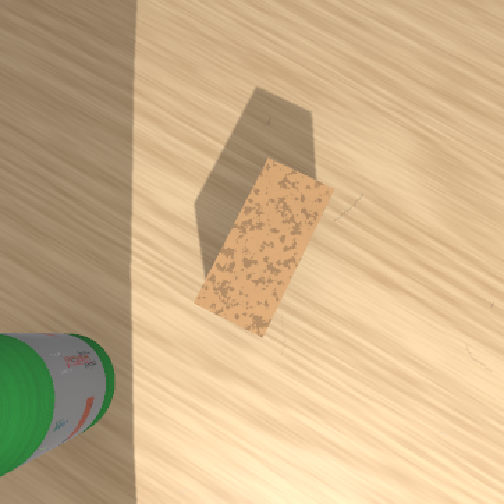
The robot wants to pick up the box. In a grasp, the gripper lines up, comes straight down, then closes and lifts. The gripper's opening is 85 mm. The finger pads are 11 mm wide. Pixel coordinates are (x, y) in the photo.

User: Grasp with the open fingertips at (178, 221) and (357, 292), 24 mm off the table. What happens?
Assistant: It's held firmly, and lifts cleanly.
